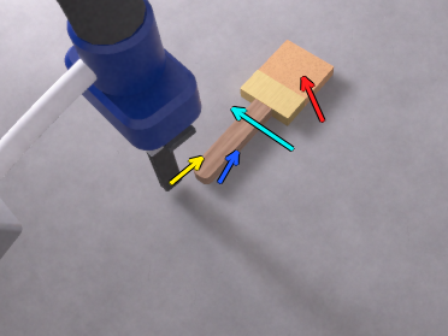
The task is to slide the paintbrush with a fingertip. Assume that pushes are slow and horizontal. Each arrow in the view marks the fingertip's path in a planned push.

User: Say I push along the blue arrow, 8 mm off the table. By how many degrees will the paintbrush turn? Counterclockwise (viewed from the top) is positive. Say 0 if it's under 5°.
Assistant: 0
